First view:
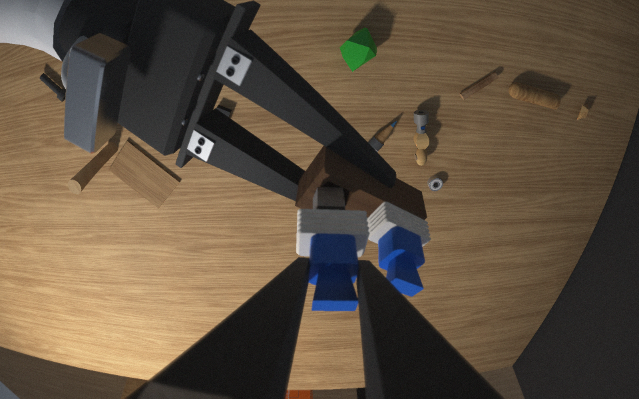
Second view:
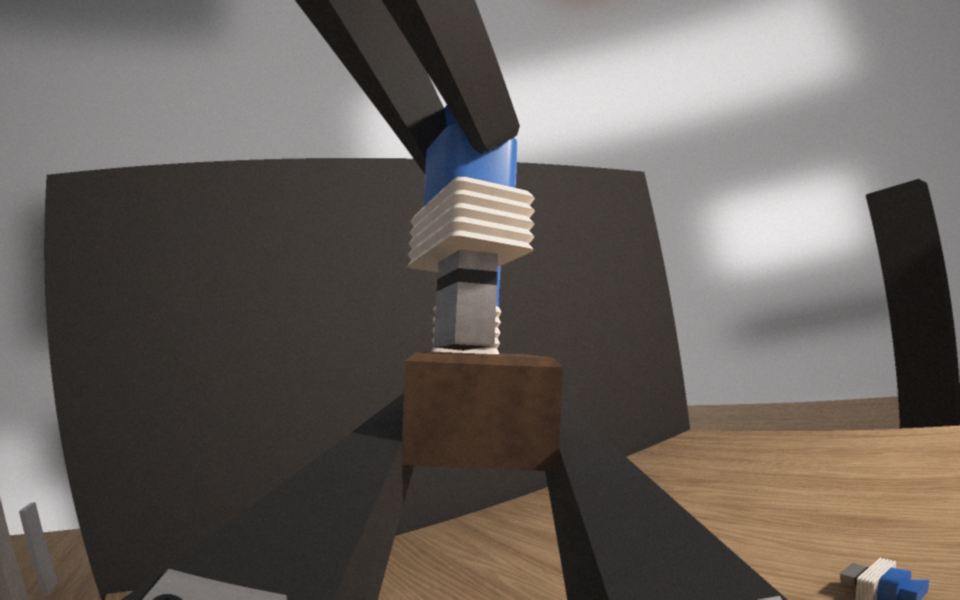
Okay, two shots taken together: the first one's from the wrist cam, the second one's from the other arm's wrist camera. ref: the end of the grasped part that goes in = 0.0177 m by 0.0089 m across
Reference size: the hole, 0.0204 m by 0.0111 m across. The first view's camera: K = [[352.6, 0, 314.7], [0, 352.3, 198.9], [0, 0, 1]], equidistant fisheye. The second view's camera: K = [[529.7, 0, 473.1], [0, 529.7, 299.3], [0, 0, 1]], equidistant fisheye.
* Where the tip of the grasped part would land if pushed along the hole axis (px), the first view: [329, 190]
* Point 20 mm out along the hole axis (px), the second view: [464, 272]

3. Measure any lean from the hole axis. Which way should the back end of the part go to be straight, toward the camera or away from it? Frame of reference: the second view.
Toward the camera, by 5°.

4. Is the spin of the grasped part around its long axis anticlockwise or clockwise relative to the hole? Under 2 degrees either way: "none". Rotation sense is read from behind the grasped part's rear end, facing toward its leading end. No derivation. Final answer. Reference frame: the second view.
Anticlockwise

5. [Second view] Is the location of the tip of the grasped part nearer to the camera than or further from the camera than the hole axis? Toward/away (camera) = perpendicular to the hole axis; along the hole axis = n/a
Nearer

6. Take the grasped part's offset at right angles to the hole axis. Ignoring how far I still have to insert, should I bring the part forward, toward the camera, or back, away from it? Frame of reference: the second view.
I should bring it back.
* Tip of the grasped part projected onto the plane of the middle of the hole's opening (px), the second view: [460, 354]
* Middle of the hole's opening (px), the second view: [460, 353]
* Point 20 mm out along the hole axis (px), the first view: [334, 219]
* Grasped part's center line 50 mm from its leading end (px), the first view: [333, 271]
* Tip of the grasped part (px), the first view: [329, 192]
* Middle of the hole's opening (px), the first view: [335, 193]
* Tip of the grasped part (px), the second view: [461, 347]
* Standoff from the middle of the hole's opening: 2 mm
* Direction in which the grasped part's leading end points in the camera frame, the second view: [-0.04, 0.98, -0.18]

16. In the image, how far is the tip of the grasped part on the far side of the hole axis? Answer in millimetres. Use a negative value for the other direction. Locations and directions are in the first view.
-2

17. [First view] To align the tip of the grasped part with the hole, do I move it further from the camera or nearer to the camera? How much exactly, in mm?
Further, 2 mm

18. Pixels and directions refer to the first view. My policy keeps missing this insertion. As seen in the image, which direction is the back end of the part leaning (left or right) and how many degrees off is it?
Right, 5 degrees

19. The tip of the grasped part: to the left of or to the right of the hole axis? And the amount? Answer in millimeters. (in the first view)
Left, 3 mm
